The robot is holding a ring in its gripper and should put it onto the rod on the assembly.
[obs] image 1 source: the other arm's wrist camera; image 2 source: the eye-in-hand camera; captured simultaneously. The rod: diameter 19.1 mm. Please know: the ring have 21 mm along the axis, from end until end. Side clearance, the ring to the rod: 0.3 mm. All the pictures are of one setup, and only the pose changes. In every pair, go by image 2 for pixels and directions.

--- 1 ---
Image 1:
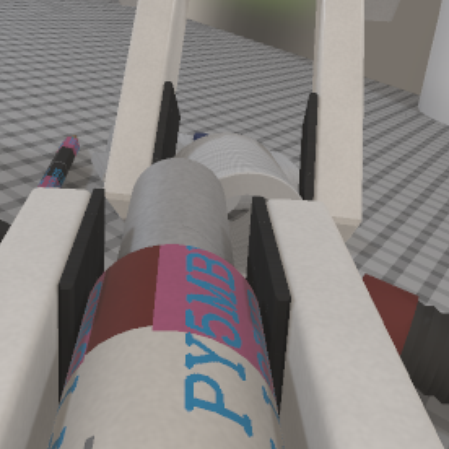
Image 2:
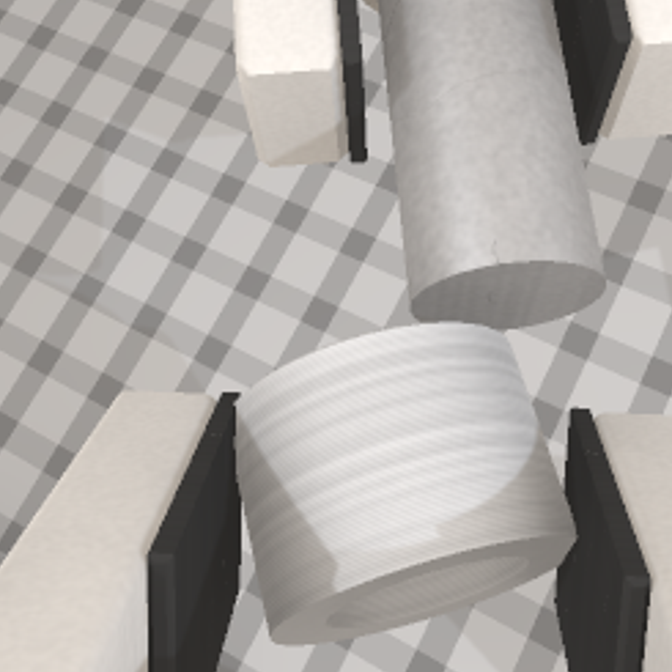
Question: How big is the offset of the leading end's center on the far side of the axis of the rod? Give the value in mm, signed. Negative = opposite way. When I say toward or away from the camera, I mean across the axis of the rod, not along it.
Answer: 8.3
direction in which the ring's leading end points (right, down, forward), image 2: [-0.27, -0.83, 0.49]

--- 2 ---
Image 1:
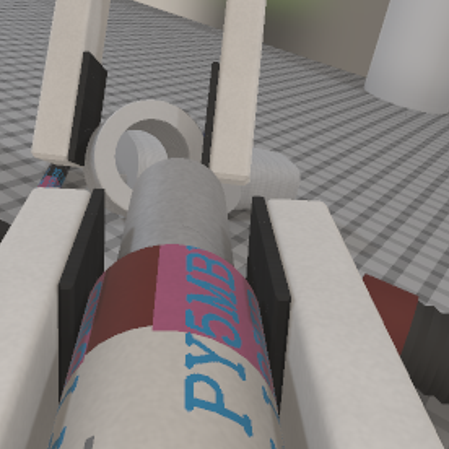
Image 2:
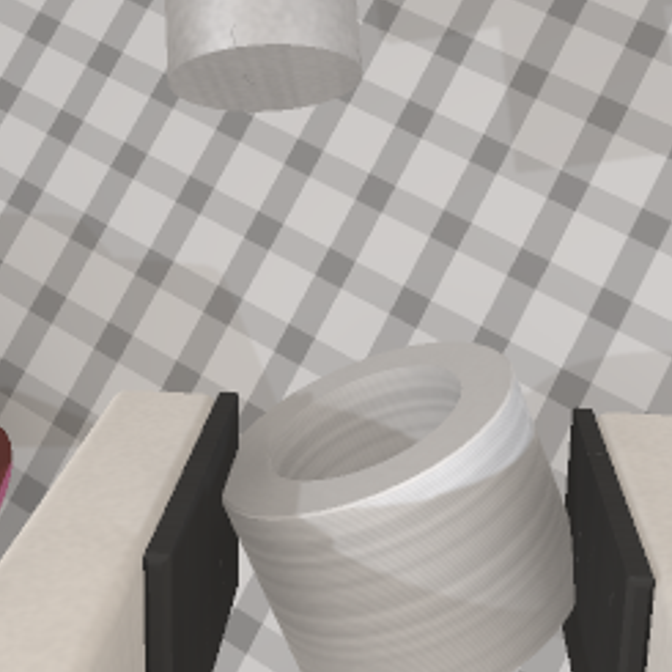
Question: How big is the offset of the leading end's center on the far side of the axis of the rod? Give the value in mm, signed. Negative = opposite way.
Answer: 2.8
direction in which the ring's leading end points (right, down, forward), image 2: [-0.35, -0.91, -0.24]

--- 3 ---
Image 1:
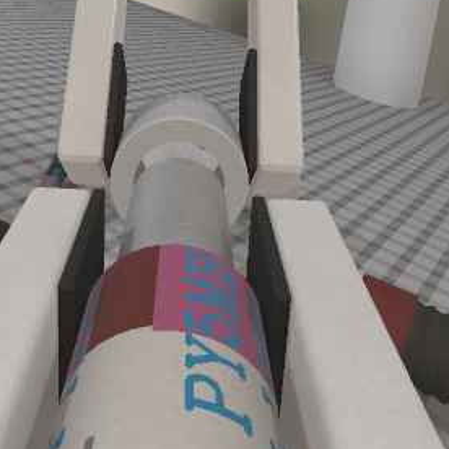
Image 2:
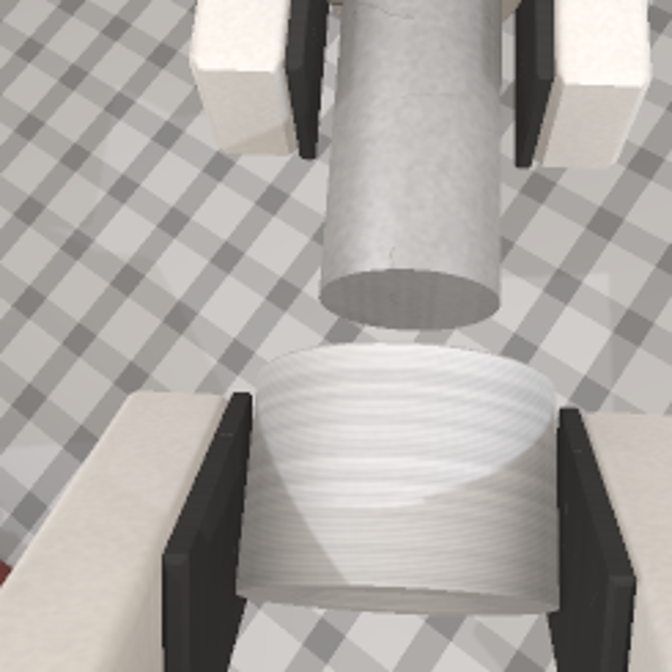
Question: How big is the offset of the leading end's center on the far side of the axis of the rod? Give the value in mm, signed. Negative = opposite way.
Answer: 0.0
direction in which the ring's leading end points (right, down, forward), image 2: [0.05, -0.91, 0.42]
